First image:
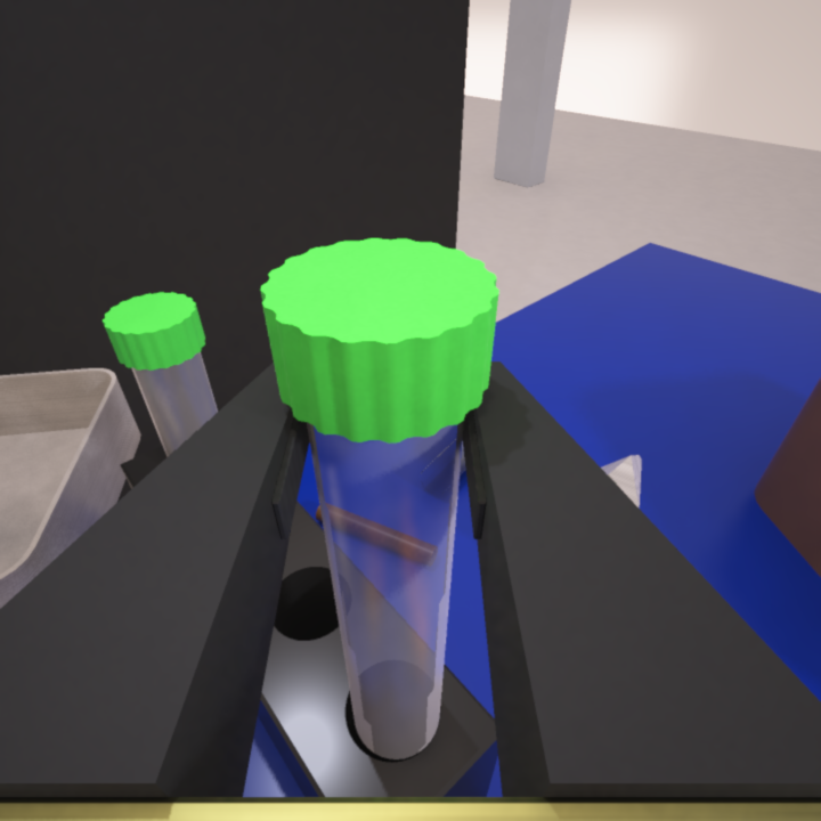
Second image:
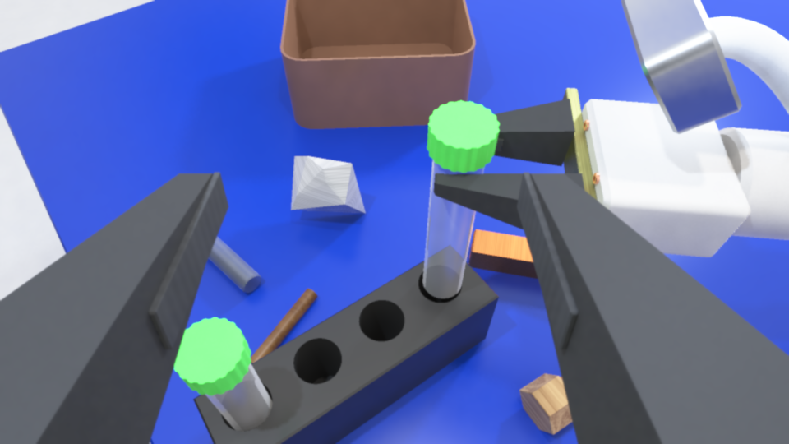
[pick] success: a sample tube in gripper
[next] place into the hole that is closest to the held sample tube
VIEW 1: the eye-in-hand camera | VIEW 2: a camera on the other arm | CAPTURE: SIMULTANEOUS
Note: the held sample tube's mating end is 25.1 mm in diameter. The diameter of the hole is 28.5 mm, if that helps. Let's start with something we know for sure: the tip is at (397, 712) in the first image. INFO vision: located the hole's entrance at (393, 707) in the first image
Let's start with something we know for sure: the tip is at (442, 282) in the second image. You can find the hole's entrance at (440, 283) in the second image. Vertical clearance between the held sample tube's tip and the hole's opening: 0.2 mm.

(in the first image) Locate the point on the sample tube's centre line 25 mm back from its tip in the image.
(395, 672)

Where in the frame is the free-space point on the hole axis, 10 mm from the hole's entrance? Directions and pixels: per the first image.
(392, 692)

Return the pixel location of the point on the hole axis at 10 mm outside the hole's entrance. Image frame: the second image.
(441, 275)

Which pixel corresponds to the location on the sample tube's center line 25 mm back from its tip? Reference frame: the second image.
(445, 261)

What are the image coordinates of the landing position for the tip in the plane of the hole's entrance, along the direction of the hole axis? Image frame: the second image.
(442, 282)

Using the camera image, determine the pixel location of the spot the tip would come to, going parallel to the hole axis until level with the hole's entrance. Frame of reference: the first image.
(397, 712)

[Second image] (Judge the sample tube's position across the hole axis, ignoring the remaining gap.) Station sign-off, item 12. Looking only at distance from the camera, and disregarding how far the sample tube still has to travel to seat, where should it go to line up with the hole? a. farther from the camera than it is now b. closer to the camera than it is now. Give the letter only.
b

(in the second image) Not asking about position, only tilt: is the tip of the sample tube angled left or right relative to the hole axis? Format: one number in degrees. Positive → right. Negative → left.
0
